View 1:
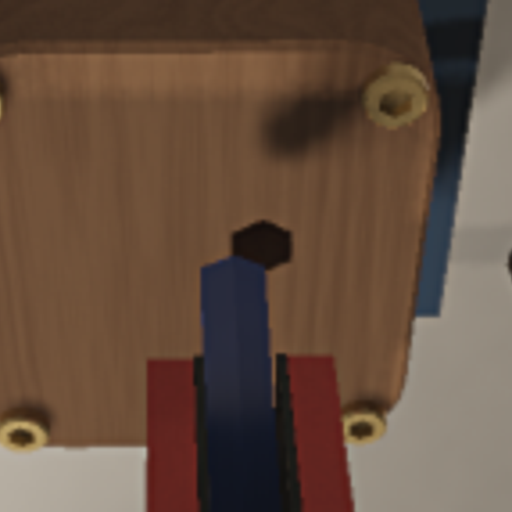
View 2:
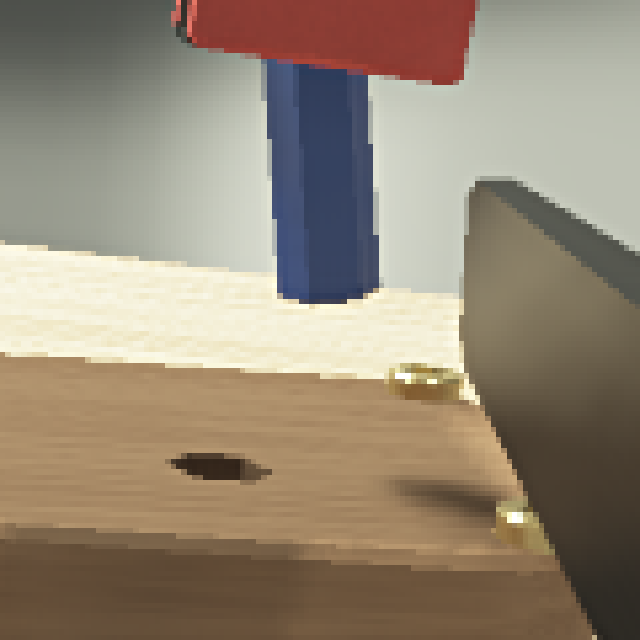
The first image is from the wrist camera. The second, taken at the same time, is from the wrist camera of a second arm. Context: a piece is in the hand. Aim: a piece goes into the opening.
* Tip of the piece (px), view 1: [232, 276]
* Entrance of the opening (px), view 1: [262, 247]
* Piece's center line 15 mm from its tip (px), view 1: [238, 400]
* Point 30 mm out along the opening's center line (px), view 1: [276, 452]
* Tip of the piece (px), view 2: [329, 295]
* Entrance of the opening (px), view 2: [220, 466]
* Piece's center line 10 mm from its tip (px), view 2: [321, 163]
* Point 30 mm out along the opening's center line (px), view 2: [257, 62]
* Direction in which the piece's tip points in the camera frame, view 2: [0.09, 0.98, 0.18]
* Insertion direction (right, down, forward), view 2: [-0.07, 0.98, 0.17]
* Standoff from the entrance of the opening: 12.7 mm
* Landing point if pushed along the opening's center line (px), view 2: [313, 460]
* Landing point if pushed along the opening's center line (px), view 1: [228, 195]

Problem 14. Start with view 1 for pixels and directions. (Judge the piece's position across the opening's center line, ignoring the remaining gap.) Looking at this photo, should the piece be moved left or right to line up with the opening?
It should be moved right.

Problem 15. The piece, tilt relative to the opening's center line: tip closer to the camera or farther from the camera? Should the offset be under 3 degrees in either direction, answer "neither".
Closer

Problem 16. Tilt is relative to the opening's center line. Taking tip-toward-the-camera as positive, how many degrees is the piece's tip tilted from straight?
9 degrees

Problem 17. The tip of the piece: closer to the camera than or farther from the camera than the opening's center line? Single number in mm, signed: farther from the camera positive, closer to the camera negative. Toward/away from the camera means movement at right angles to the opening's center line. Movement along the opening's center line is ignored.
-7.7

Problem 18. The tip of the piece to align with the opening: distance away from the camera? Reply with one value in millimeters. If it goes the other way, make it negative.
7.7
